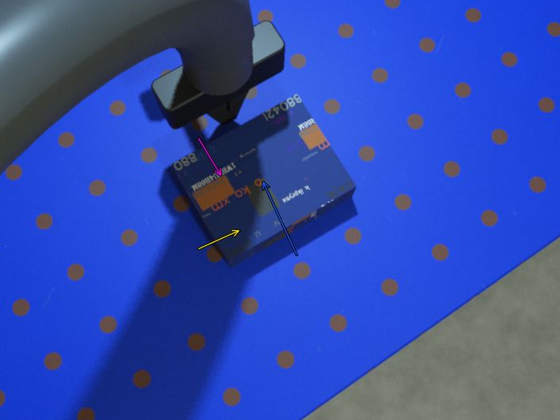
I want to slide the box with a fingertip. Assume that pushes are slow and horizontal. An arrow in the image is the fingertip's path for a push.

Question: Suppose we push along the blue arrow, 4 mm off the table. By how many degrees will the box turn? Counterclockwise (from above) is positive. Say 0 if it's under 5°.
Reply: 0
